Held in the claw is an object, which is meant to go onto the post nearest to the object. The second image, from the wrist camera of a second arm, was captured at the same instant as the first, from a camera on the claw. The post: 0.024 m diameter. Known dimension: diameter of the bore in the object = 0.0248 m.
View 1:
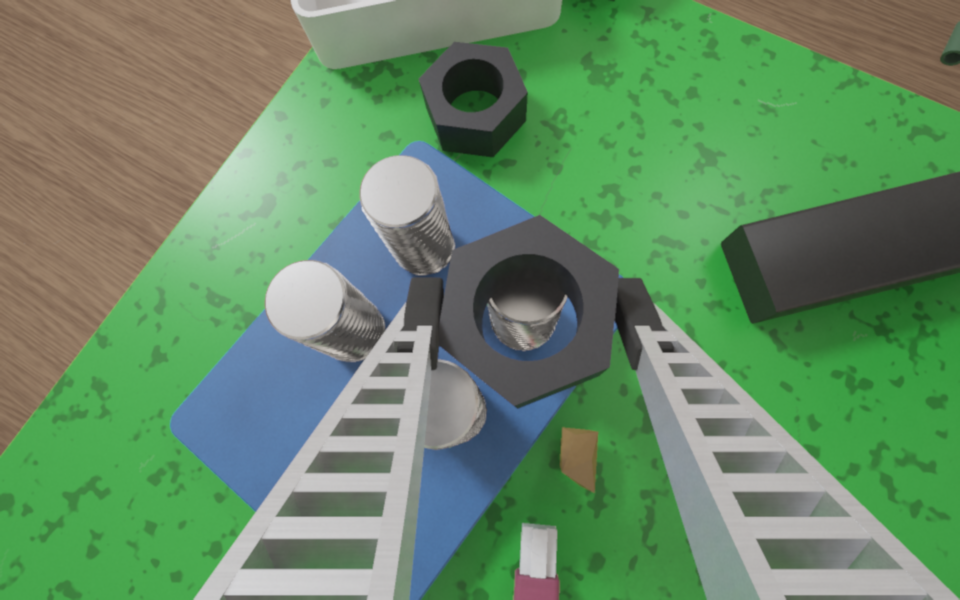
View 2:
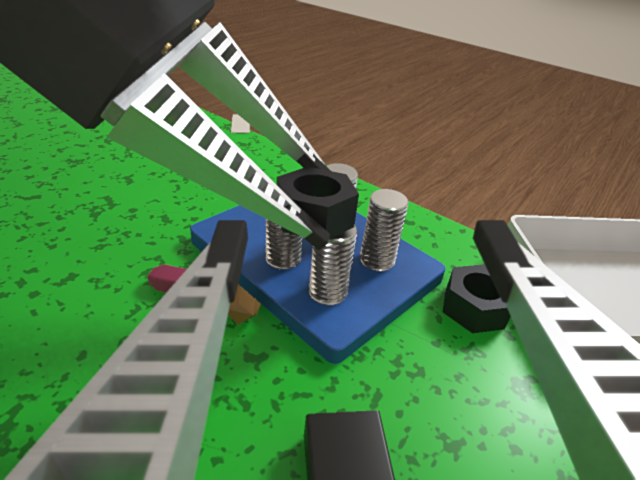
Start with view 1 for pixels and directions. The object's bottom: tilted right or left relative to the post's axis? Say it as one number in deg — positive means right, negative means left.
3
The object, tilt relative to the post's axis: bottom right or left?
Right
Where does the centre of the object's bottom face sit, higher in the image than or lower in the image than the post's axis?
Lower
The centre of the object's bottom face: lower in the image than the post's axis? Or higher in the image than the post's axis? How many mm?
12.2 mm lower
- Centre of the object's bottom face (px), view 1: [529, 323]
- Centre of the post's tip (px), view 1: [527, 282]
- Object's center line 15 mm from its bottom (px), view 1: [528, 311]
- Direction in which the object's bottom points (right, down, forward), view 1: [0.11, 0.24, 0.96]
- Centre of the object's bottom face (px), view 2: [314, 218]
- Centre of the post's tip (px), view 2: [336, 227]
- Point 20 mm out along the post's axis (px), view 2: [339, 195]
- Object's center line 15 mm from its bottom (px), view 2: [316, 194]
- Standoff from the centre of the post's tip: 3.3 mm
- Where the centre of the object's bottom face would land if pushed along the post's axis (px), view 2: [313, 223]
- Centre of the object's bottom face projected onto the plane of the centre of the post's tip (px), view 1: [528, 326]
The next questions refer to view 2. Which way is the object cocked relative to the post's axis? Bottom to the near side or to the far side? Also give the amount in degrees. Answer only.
3 degrees to the near side
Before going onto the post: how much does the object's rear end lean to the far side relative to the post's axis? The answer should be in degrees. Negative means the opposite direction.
3
